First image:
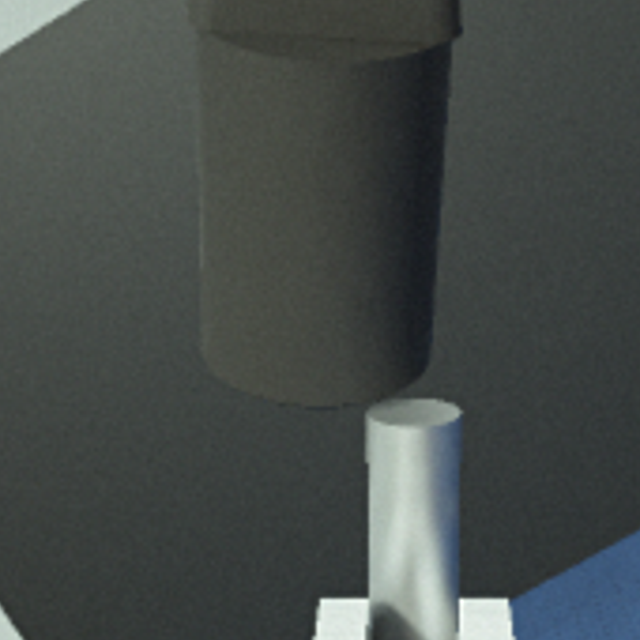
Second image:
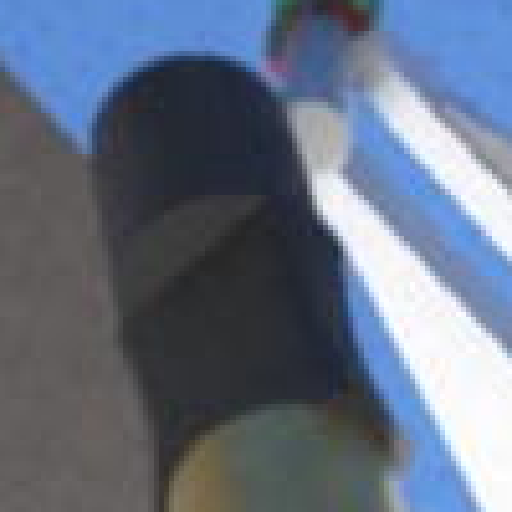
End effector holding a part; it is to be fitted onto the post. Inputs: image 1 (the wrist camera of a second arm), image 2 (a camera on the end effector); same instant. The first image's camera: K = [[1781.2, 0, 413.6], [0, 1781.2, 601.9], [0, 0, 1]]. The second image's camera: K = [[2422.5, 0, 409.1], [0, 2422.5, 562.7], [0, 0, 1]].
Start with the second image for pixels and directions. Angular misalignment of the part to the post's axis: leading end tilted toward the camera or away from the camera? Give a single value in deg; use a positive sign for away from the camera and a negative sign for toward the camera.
-5

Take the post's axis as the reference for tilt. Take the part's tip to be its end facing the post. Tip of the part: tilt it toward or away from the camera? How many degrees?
Away, 5°

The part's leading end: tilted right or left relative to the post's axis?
Left

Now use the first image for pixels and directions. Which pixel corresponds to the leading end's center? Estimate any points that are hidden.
(316, 351)

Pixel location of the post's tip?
(414, 412)

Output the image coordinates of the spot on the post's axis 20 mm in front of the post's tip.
(414, 98)

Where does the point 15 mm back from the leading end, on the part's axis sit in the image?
(322, 141)

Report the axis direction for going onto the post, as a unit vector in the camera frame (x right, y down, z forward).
[0.00, 0.91, 0.41]

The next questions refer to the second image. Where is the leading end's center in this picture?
(191, 146)

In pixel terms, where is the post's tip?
(311, 140)

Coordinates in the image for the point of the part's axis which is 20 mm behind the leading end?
(224, 274)

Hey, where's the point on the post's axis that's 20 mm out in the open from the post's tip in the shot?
(299, 232)

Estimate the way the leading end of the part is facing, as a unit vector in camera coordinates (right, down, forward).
[-0.18, -0.58, 0.80]

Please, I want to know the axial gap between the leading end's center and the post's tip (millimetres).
2.4

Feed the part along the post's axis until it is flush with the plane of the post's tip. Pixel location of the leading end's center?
(194, 136)

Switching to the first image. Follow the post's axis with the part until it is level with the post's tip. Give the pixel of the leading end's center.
(317, 384)
